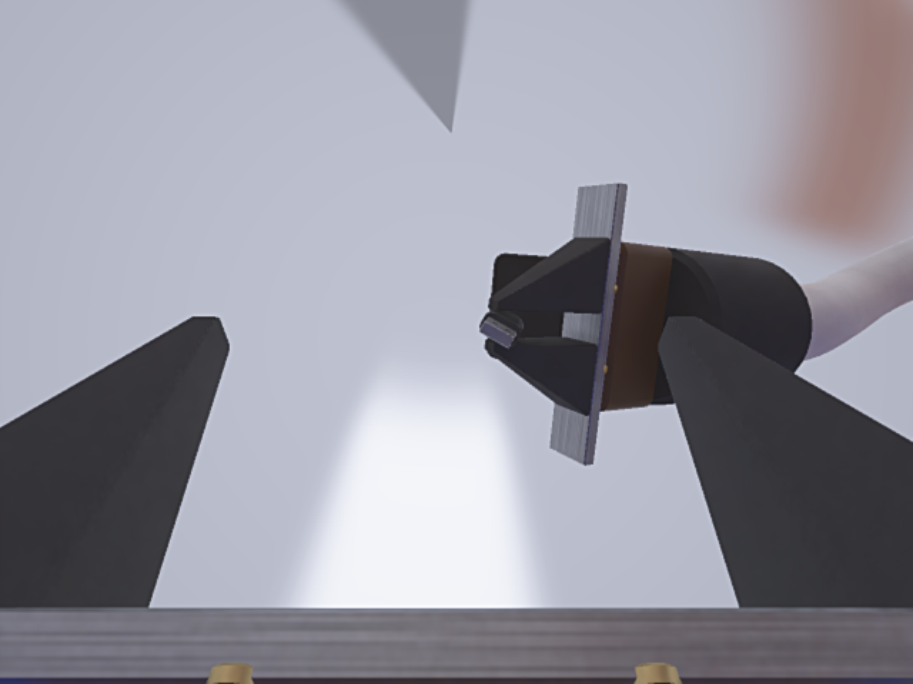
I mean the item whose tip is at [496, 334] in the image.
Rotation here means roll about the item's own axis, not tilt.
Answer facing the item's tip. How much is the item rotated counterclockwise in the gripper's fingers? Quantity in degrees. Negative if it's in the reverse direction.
-24

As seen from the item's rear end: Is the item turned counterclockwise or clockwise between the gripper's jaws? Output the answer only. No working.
Counterclockwise
